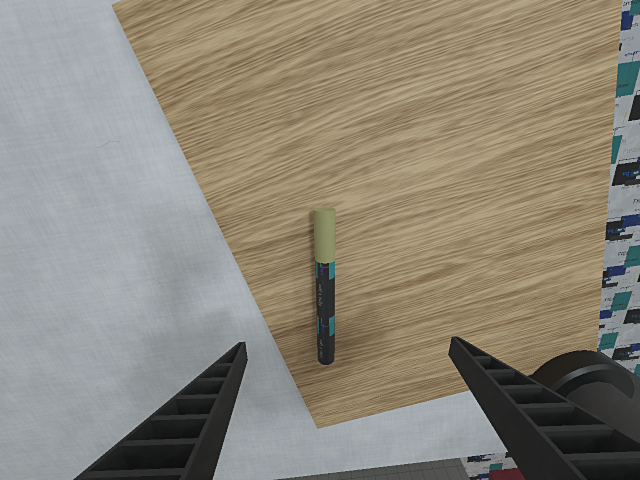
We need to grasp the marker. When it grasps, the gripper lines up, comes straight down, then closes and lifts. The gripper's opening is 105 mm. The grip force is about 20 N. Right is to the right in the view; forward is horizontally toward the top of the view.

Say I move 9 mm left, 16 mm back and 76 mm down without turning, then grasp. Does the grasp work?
Yes.

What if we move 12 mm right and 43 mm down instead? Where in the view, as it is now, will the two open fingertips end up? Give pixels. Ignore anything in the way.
(281, 302) and (433, 299)

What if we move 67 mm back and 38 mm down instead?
(269, 382) and (406, 378)

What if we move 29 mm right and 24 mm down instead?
(305, 320) and (475, 316)

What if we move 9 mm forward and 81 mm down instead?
(272, 267) and (398, 264)

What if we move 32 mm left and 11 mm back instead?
(187, 369) and (386, 363)

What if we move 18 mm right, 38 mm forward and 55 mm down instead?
(289, 243) and (441, 241)

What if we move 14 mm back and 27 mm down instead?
(260, 336) and (422, 332)

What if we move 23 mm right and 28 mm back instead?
(293, 390) and (481, 384)
